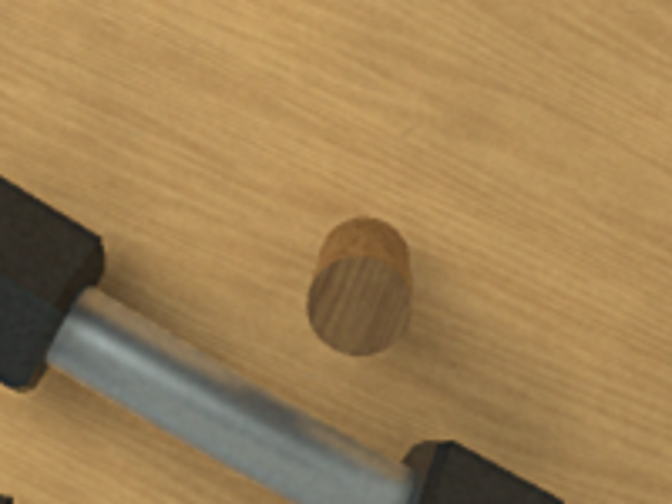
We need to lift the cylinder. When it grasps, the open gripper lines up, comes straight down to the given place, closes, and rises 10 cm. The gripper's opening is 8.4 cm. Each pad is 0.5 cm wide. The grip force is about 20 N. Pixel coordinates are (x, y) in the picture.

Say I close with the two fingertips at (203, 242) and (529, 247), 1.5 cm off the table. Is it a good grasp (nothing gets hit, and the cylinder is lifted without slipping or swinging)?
Yes.
